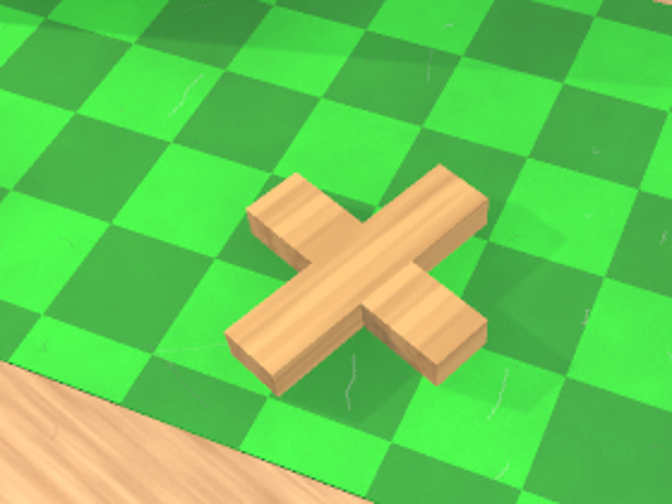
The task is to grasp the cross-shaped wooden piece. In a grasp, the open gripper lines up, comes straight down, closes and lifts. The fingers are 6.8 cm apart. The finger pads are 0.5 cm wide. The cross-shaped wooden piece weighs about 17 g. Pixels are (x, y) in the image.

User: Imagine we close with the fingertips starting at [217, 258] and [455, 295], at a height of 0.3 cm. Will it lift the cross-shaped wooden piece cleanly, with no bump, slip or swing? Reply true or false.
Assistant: true
